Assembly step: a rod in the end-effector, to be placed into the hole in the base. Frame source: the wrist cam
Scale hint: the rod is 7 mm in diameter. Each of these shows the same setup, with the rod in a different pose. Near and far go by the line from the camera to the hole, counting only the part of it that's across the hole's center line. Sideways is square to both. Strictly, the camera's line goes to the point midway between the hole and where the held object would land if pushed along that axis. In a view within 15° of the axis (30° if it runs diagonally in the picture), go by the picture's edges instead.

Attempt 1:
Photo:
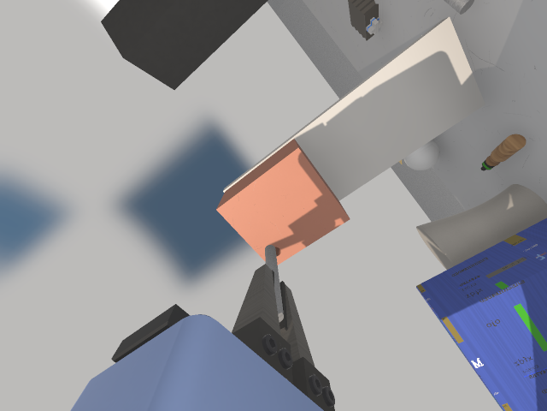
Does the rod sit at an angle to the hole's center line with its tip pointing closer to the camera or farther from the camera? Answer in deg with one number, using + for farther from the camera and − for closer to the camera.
2
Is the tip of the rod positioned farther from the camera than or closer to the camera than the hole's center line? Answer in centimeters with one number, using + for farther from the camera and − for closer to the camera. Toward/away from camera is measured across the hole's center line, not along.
-0.2
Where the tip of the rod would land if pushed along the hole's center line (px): (270,249)

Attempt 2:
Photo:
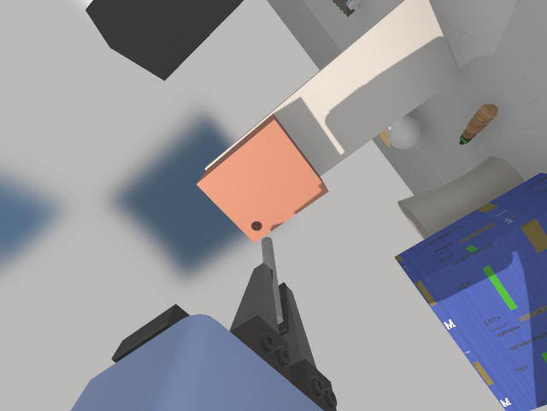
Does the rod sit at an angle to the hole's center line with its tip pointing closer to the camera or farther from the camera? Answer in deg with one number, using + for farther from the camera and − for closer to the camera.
-5
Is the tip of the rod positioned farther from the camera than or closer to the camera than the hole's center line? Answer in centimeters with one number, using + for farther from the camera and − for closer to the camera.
0.5
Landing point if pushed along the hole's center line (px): (266,232)

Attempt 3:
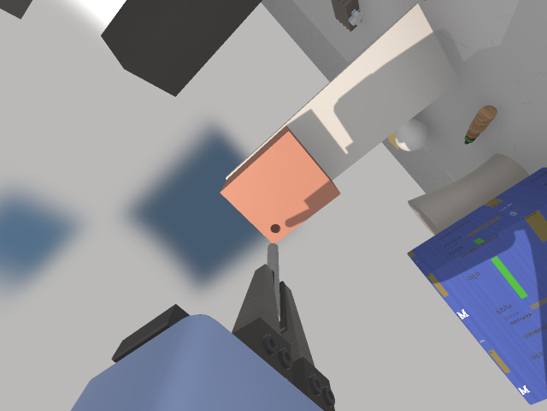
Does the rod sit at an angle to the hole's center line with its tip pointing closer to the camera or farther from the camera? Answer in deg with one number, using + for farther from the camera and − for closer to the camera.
0
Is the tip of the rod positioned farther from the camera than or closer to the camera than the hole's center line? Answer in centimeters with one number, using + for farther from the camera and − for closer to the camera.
0.2
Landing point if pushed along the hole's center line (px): (272,231)

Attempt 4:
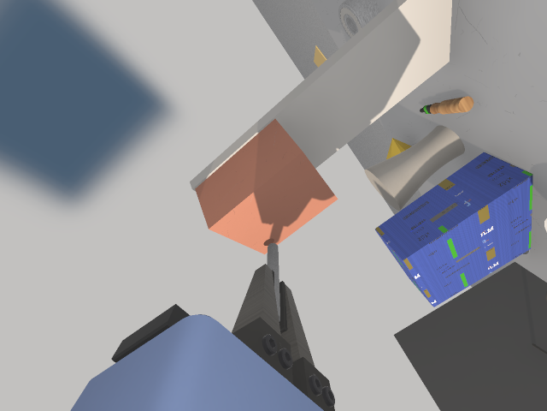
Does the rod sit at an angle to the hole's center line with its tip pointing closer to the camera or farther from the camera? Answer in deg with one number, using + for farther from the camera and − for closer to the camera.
32
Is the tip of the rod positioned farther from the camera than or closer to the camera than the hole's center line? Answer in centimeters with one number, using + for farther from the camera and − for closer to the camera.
0.3
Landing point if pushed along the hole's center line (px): (270,243)

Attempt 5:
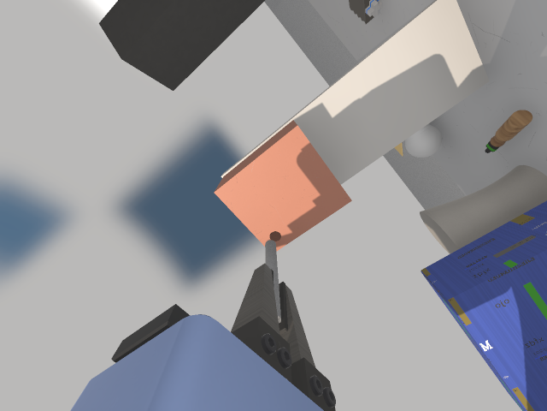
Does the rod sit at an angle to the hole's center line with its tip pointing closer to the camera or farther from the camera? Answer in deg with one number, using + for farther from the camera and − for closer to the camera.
-4
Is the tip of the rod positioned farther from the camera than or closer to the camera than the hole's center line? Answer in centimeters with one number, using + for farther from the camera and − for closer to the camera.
0.6
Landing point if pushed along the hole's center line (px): (270,244)

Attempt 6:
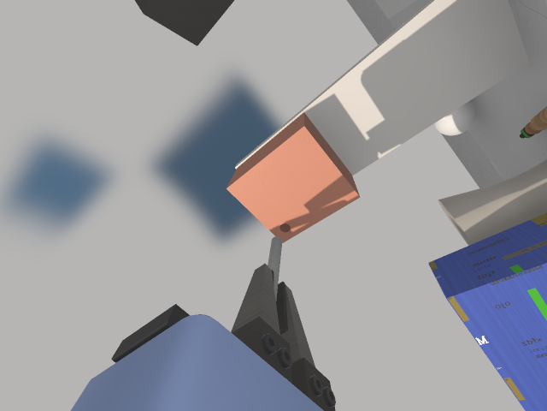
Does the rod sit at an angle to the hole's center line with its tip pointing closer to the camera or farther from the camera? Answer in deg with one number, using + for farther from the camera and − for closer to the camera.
0
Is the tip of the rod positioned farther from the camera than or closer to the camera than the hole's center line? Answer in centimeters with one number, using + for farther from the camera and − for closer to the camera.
0.2
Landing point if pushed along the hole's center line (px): (278,228)

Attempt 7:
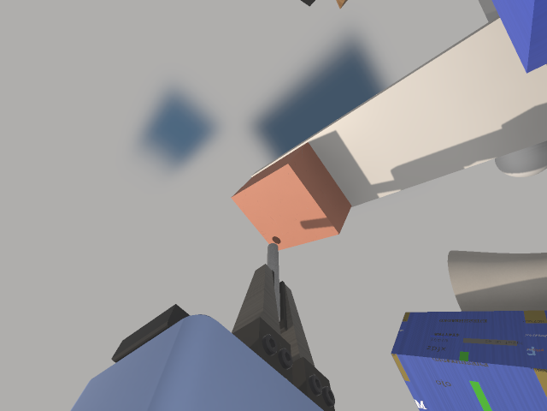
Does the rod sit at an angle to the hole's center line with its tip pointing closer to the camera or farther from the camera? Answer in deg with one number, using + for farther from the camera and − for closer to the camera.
26
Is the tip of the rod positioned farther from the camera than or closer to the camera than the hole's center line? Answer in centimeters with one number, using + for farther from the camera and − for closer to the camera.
-2.0
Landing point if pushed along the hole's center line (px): (286,226)
